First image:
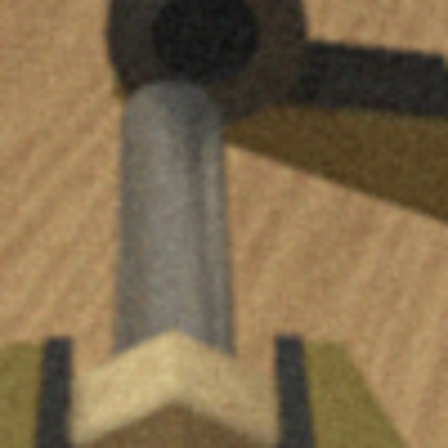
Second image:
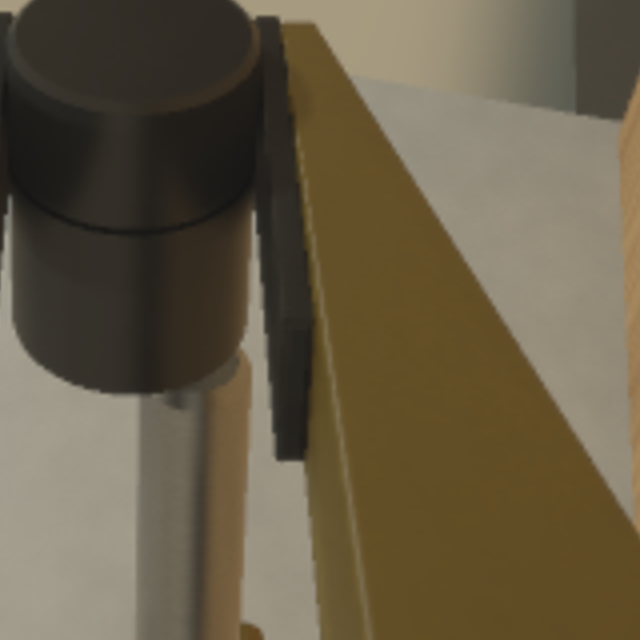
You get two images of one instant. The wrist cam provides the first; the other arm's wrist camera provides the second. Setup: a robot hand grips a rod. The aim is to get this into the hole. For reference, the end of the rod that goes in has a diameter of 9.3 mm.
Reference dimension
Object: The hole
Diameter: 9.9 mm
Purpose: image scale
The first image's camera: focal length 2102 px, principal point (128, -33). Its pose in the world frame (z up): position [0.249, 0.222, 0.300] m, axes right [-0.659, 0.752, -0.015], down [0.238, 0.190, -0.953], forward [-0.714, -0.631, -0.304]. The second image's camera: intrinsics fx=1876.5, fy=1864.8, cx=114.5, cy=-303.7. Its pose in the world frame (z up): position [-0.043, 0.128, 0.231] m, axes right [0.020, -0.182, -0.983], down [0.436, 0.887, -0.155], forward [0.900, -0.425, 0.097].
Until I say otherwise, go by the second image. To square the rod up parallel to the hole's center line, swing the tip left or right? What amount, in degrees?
0°

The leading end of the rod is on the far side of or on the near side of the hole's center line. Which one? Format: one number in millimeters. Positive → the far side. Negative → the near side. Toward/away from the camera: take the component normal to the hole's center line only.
2.7

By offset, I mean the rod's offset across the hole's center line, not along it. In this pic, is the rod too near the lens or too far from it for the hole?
Too far
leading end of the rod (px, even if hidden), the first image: (171, 124)
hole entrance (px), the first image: (206, 36)
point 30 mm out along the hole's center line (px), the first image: (214, 200)
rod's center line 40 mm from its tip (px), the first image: (173, 386)
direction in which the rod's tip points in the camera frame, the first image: [0.01, -0.39, 0.92]
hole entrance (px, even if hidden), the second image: (130, 308)
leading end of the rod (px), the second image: (195, 359)
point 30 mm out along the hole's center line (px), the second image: (126, 584)
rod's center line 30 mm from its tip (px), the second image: (187, 623)
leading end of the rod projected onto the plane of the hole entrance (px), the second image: (198, 287)
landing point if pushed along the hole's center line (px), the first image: (170, 86)

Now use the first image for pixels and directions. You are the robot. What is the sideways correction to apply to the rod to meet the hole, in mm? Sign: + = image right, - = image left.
+3.4 mm

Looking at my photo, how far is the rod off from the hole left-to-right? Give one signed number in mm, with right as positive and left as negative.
-3.4 mm
